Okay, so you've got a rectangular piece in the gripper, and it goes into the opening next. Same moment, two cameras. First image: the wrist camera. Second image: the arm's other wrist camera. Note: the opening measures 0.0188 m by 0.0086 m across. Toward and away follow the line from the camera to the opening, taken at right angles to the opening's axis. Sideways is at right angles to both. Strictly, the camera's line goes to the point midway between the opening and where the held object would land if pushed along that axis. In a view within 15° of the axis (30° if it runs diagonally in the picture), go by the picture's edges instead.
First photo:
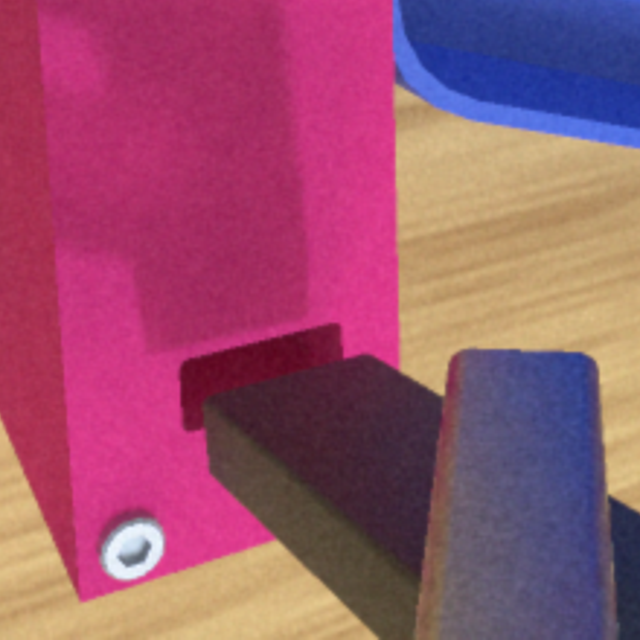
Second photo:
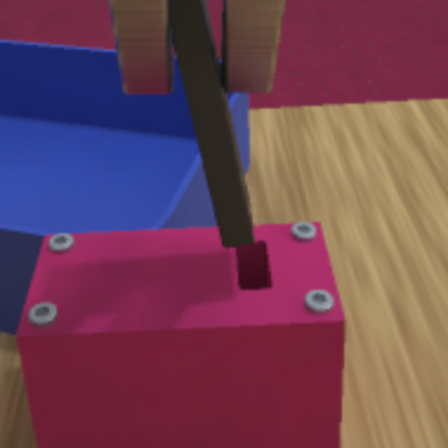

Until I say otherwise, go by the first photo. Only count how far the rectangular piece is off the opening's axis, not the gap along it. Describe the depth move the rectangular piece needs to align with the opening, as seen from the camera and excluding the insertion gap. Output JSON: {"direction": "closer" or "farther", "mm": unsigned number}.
{"direction": "farther", "mm": 4.7}
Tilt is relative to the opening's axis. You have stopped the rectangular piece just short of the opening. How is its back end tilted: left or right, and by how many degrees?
Right, 6°
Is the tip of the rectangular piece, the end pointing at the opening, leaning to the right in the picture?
No
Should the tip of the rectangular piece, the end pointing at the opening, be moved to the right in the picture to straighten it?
Yes
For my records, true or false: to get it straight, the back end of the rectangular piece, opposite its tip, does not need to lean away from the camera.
False
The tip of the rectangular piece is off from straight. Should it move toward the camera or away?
toward
